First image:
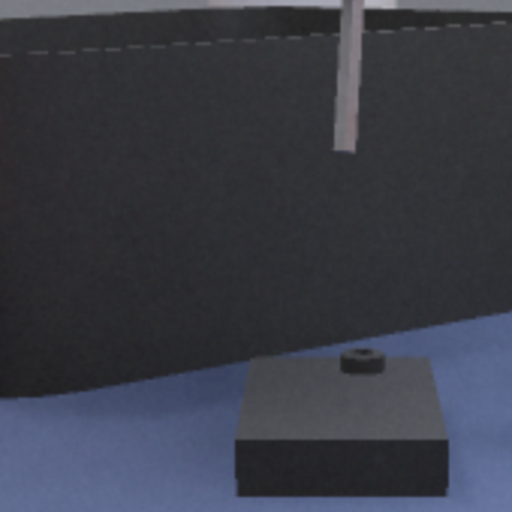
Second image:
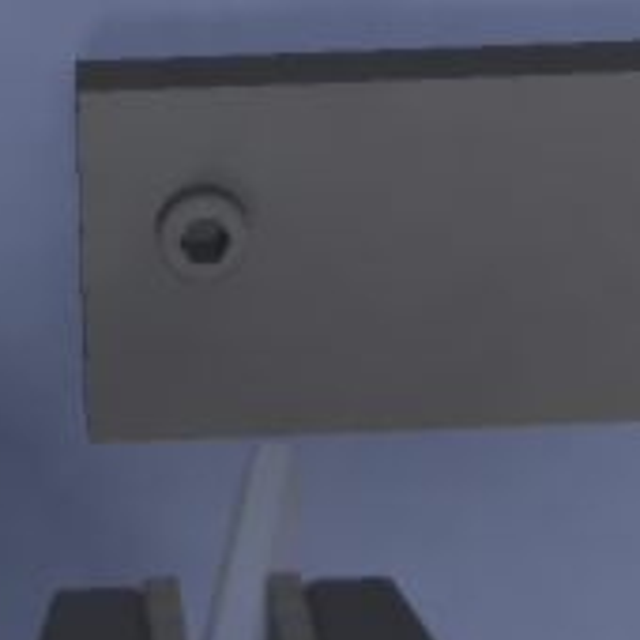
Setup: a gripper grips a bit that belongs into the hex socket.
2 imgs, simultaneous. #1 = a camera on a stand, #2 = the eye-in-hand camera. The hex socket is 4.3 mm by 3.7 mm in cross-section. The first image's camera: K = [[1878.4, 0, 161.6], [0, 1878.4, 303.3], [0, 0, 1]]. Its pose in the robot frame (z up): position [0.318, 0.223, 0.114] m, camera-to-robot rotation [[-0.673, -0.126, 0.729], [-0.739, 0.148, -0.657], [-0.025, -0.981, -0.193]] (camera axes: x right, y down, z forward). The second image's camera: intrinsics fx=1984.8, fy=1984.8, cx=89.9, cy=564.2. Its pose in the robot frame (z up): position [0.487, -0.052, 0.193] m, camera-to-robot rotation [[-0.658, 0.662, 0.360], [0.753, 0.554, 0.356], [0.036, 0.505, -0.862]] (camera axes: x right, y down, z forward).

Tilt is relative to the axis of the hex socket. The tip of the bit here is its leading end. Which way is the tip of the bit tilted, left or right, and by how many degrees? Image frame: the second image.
Right, 10 degrees
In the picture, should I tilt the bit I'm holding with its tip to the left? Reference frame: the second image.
Yes
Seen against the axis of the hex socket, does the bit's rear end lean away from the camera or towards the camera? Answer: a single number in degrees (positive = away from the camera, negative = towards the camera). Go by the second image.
-6
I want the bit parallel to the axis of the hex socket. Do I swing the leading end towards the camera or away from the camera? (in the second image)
towards
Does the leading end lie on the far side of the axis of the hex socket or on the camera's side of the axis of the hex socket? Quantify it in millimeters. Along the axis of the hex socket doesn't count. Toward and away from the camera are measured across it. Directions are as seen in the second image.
3.1 mm to the far side
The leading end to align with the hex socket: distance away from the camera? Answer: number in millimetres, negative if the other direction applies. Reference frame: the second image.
-3.1
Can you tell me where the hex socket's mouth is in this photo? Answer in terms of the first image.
x=362, y=352
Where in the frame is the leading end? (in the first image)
x=344, y=153
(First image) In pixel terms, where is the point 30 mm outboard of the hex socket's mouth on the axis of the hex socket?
x=361, y=171
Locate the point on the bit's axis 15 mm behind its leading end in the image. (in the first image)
x=349, y=60
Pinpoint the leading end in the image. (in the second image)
x=275, y=466
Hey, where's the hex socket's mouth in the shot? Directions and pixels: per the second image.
x=205, y=241
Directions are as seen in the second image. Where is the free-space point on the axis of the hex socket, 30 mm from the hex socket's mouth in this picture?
x=244, y=408
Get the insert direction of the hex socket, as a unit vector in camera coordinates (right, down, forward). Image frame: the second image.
[-0.04, -0.50, 0.86]
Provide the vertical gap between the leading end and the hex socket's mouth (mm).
33.1
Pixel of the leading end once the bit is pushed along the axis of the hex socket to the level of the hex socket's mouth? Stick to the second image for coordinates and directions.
x=226, y=274
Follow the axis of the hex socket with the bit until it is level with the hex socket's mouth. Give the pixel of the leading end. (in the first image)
x=345, y=354
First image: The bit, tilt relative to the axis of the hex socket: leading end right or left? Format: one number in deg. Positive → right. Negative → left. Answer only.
-4
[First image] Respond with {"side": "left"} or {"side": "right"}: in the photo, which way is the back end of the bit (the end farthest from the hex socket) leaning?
{"side": "right"}
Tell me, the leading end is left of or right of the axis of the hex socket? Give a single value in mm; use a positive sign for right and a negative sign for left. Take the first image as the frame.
-2.8
